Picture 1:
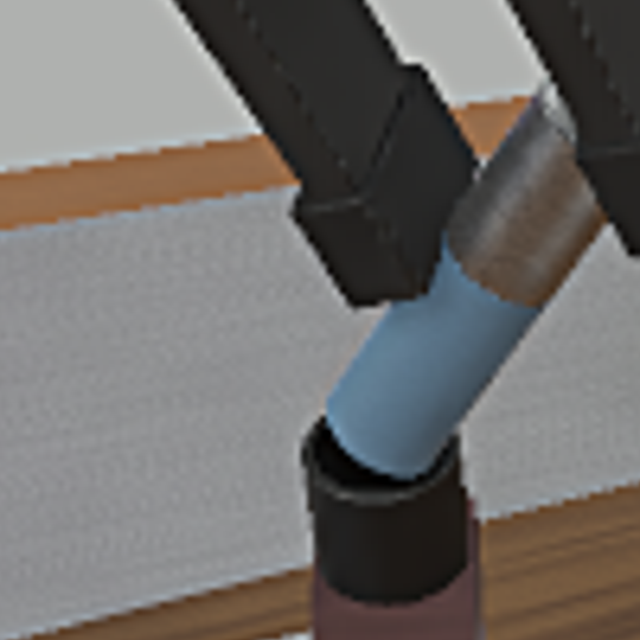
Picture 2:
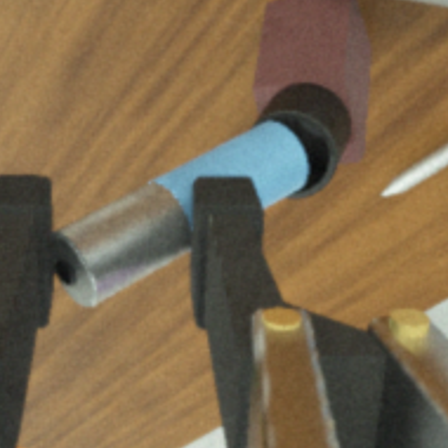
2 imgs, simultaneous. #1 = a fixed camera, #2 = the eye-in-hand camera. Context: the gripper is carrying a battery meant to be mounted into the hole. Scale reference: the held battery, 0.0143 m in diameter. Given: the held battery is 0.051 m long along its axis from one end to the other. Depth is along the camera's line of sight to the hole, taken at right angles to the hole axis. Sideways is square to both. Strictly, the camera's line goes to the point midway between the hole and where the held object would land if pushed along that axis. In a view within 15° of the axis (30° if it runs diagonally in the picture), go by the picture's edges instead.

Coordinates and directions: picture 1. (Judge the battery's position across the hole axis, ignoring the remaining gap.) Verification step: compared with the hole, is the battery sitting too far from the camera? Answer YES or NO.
NO
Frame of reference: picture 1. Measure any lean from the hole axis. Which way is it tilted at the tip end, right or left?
left
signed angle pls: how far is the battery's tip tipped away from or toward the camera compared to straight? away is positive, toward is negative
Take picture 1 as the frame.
+5°
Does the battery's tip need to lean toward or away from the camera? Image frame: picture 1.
It needs to lean toward the camera.
